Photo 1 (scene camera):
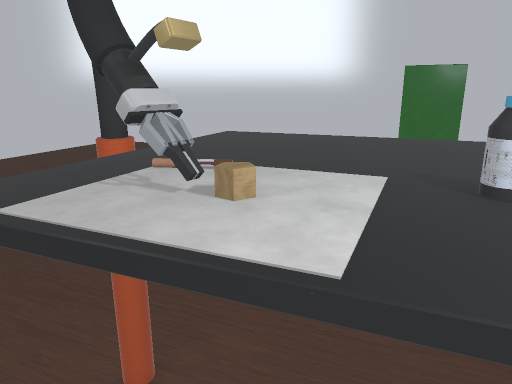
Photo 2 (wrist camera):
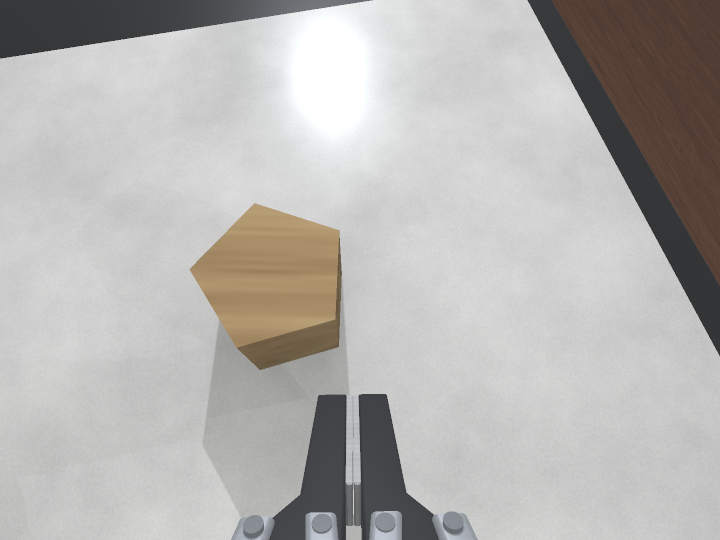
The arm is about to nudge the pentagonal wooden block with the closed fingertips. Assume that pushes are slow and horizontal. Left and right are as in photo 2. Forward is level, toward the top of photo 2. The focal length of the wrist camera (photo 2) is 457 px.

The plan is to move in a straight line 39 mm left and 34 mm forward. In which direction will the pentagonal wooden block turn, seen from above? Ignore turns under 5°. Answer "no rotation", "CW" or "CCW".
CW
